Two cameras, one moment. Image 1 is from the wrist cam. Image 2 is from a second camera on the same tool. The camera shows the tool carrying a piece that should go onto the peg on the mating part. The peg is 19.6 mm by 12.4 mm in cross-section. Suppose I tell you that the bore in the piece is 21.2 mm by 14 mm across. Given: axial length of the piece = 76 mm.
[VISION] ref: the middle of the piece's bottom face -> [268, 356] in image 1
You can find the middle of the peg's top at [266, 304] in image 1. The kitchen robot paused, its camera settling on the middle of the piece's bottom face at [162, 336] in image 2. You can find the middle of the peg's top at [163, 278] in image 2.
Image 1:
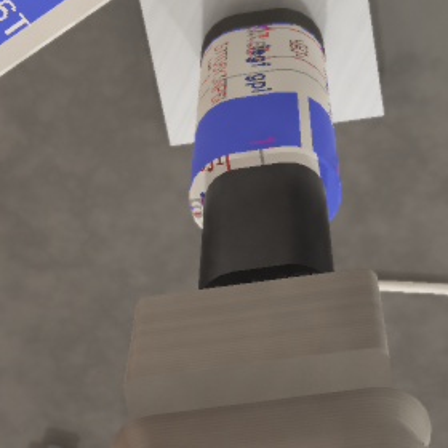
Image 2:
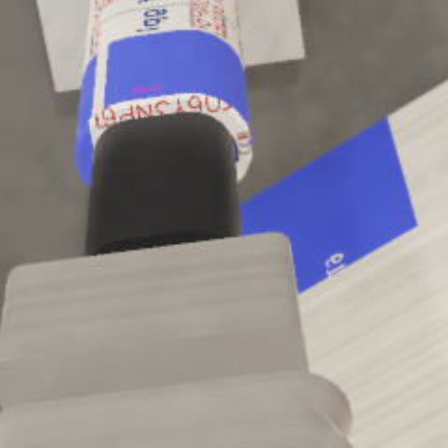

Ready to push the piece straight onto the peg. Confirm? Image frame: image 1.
Yes. It's lined up and straight, so push it straight on.
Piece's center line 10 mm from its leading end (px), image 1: [269, 410]
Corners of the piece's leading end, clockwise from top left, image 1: [133, 297], [375, 264], [397, 414], [168, 443]
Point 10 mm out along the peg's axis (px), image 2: [163, 333]
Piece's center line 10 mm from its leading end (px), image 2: [163, 398]
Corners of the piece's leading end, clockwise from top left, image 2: [5, 265], [288, 228], [314, 403], [45, 436]
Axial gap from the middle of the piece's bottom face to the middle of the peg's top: 10.7 mm
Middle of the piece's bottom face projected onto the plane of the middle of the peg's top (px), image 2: [162, 276]
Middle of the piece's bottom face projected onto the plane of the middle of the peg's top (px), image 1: [267, 306]
